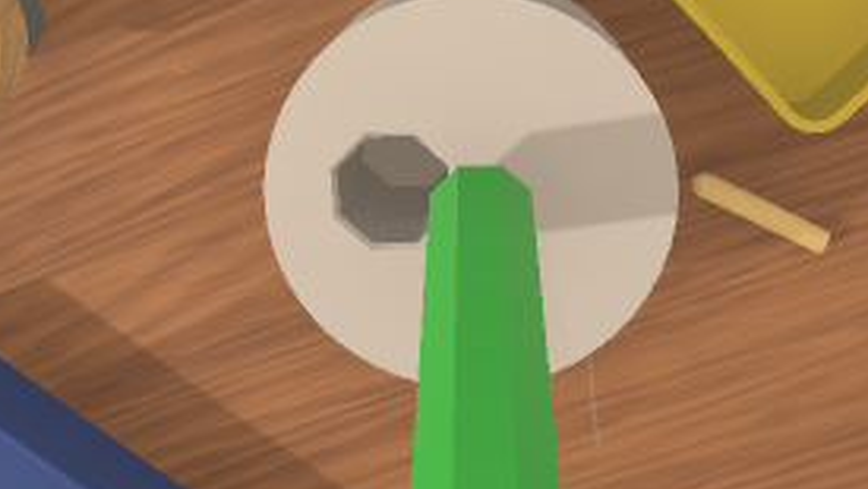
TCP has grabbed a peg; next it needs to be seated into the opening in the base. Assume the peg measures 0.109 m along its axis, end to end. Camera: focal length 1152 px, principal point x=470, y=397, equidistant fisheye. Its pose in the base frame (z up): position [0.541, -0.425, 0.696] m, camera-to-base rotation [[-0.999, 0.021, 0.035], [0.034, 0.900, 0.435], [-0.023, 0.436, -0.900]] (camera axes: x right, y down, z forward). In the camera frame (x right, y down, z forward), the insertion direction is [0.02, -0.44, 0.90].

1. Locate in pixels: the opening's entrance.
x=392, y=191
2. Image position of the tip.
x=481, y=209
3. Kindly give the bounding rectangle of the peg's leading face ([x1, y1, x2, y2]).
[433, 166, 528, 250]
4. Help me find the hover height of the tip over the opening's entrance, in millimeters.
6.9 mm
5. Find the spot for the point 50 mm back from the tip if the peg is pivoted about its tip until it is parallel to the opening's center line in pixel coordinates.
x=476, y=309
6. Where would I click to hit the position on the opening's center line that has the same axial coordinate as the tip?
x=389, y=201
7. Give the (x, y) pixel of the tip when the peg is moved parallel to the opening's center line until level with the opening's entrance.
x=481, y=199
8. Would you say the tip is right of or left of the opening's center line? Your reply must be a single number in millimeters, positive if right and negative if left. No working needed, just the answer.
+16.7
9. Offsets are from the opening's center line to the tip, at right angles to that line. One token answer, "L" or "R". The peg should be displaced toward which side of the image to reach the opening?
L
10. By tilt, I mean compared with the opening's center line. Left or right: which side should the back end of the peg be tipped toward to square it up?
Left
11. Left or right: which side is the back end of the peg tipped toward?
Right
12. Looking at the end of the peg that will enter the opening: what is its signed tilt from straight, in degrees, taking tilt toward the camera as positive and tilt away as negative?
11°
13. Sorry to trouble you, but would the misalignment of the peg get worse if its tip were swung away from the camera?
No
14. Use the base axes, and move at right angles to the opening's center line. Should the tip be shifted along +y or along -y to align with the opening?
-y
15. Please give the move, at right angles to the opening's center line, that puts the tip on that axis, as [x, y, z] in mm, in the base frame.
[16.6, -2.0, 0.0]
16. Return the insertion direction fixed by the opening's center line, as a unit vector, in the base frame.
[0.00, 0.00, -1.00]
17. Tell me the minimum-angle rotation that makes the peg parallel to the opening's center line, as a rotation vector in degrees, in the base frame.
[11, 1, 0]
